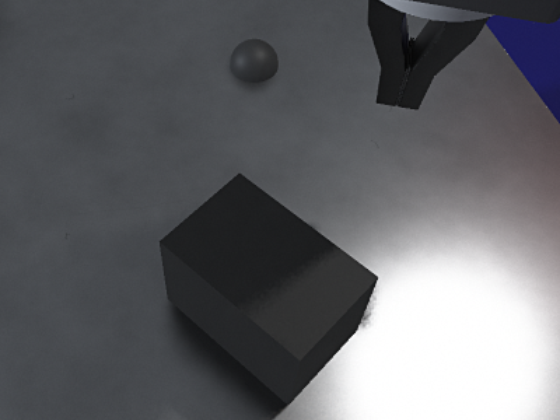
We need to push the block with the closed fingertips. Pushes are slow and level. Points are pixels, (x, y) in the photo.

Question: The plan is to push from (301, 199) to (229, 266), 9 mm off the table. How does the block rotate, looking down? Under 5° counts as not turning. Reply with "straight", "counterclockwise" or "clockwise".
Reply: counterclockwise
